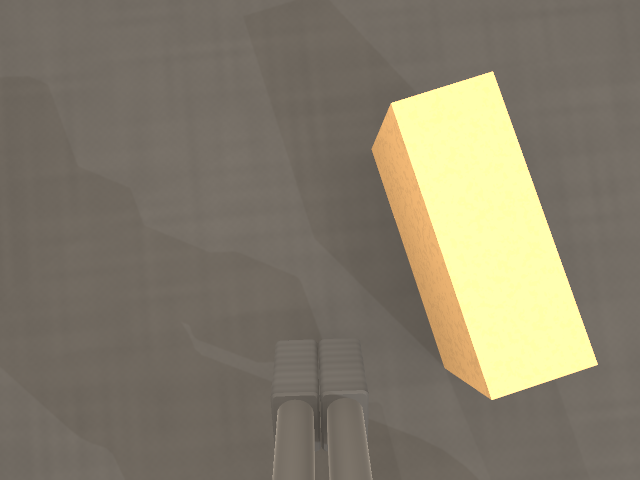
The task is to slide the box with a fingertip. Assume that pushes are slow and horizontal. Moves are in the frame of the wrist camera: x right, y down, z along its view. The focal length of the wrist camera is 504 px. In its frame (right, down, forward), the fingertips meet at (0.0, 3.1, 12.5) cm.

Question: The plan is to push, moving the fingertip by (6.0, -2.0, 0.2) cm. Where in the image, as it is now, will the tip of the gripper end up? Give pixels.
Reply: (555, 283)

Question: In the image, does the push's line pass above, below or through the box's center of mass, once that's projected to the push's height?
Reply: Below it

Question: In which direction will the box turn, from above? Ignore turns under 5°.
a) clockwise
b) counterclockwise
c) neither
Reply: b

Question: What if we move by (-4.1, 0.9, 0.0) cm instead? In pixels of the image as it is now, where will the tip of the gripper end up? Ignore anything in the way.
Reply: (153, 402)
